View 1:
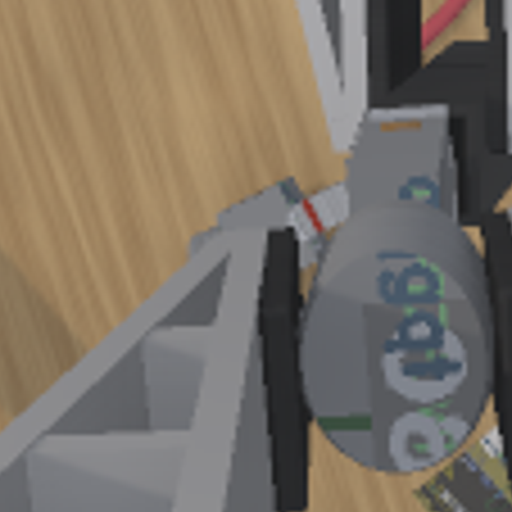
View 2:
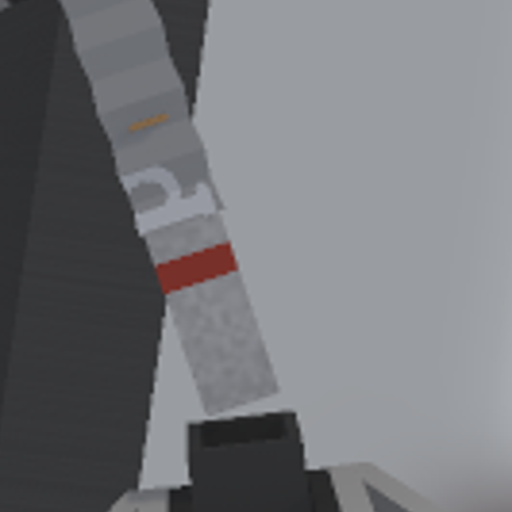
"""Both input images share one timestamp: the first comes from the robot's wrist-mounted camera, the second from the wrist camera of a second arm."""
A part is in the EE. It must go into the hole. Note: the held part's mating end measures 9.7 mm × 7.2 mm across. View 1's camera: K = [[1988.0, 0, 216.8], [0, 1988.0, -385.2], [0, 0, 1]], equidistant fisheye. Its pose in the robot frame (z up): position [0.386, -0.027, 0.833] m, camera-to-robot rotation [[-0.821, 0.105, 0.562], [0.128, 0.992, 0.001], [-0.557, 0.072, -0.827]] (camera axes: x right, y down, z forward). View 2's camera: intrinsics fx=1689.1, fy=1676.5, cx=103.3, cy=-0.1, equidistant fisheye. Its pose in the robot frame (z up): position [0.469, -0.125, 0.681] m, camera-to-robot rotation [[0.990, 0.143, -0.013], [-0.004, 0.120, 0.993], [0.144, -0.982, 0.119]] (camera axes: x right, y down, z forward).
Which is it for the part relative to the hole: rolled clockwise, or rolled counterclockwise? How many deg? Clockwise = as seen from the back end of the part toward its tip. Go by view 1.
Counterclockwise, 3°
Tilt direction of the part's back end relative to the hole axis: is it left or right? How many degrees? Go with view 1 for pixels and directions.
Right, 11°
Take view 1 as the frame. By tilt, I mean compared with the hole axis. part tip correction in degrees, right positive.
11
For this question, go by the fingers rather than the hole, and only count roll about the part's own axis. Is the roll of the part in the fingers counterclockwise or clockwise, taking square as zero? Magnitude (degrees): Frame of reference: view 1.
0°
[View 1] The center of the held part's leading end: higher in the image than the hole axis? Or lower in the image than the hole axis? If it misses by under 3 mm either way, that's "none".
none
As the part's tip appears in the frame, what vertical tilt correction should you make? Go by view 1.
Tip tilted up
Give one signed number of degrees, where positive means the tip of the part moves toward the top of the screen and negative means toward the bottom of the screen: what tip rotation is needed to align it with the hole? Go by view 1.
2
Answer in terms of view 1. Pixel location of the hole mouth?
(429, 165)
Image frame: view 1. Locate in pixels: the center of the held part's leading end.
(421, 193)
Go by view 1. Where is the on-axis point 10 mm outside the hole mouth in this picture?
(406, 189)
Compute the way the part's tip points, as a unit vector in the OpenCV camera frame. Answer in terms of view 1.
[0.13, 0.07, 0.99]
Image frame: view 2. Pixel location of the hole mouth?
(242, 430)
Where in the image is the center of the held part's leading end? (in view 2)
(239, 394)
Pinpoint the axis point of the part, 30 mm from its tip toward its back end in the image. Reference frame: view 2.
(138, 98)
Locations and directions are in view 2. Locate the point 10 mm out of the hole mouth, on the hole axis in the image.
(229, 327)
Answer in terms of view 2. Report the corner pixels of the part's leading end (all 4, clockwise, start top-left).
(202, 396), (269, 373), (278, 393), (208, 416)
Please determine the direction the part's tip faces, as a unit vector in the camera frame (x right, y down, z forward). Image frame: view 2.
[0.32, 0.95, -0.02]
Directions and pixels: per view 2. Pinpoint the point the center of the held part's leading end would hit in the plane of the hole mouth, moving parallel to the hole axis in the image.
(243, 425)
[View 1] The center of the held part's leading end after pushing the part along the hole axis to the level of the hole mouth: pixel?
(428, 185)
